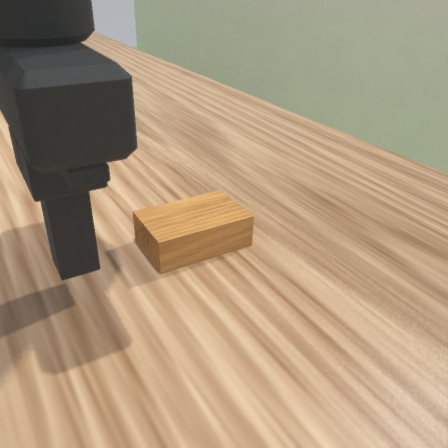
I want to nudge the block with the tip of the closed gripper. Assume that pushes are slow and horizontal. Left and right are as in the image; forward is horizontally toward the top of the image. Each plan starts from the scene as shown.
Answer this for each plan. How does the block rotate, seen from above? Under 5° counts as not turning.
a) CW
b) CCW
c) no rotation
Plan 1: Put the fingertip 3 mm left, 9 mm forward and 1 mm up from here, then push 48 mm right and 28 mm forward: c
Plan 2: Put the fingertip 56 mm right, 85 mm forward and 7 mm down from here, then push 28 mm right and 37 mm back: a
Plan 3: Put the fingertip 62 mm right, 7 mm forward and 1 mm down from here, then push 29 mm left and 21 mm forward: a
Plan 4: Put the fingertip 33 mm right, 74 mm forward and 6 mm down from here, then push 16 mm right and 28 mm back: c
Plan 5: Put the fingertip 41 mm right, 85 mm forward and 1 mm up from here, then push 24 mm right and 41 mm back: a
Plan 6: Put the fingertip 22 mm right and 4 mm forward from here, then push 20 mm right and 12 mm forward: b
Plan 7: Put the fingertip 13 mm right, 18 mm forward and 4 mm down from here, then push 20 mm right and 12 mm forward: c
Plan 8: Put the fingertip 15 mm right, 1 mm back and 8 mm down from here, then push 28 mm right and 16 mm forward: b
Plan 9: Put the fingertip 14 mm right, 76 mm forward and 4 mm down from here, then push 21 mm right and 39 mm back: b
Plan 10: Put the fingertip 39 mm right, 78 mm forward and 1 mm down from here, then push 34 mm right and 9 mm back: a
